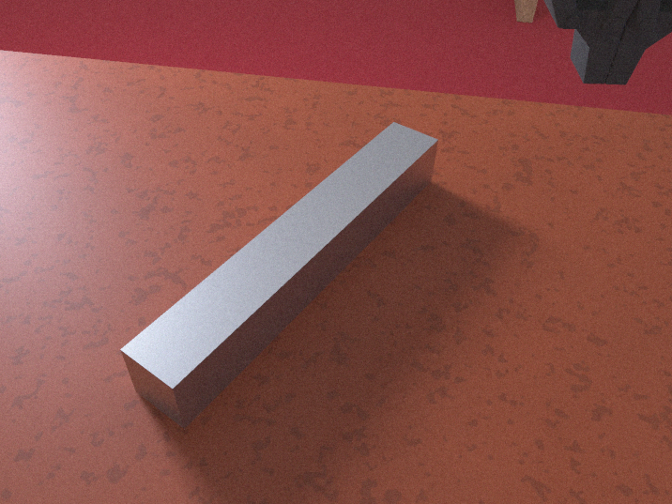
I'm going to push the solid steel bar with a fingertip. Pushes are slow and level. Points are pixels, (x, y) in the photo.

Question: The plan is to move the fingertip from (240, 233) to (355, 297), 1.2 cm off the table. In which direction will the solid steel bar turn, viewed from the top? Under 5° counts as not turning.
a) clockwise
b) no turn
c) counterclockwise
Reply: c
